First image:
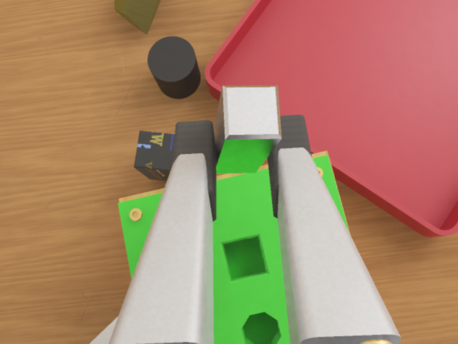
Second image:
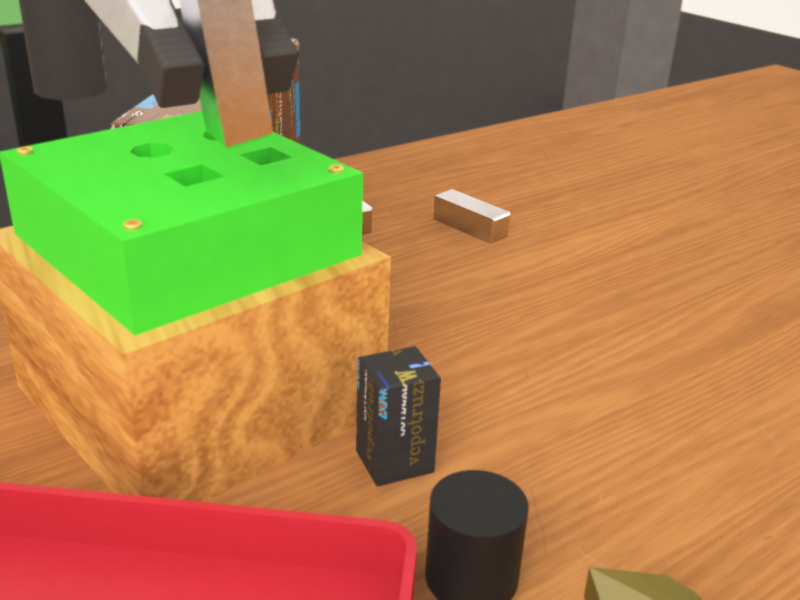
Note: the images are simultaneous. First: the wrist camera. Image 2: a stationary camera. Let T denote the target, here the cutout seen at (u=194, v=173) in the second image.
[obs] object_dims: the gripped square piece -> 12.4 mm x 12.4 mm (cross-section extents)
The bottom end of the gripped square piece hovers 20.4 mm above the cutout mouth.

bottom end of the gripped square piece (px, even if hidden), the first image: [233, 153]
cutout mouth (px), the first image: [244, 258]
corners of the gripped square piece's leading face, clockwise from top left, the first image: [214, 136], [250, 136], [252, 170], [216, 171]
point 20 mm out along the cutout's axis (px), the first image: [244, 259]
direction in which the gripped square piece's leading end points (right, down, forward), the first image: [-0.09, 0.21, 0.97]
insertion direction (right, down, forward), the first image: [0.05, 0.18, 0.98]
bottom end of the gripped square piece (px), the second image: [240, 135]
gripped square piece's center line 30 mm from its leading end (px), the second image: [217, 12]
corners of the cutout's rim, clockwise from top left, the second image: [162, 172], [202, 162], [226, 175], [186, 185]
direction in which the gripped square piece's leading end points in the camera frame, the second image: [0.07, 0.82, 0.57]
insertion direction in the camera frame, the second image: [-0.04, 0.87, 0.49]
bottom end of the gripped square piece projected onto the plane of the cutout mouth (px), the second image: [244, 212]
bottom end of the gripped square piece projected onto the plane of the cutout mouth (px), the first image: [235, 166]
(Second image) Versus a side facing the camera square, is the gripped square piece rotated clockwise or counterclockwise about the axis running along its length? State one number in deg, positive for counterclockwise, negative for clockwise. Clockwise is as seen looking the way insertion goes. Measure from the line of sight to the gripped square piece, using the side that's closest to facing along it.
20
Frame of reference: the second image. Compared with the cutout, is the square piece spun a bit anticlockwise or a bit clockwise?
clockwise
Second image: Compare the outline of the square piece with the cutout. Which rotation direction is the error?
Clockwise
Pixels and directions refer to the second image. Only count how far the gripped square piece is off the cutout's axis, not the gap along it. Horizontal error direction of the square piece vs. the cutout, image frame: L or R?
R
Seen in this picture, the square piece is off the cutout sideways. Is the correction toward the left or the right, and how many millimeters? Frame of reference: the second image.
Toward the left, 12.3 mm
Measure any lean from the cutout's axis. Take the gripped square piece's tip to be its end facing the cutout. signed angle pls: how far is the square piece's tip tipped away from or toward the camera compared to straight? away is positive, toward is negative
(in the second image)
+4°
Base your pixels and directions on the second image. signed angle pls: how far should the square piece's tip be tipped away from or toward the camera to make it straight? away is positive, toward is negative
-4°
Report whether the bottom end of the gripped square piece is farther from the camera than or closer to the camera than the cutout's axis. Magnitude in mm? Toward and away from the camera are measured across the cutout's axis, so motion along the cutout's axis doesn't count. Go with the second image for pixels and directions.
closer, 28.5 mm
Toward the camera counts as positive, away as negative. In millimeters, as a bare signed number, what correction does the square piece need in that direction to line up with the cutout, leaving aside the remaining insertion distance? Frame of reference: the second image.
-28.5
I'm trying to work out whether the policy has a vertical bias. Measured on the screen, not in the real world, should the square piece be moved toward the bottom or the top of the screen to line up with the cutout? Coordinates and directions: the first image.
Bottom
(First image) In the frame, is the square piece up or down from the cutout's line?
It's up from the line in the frame.
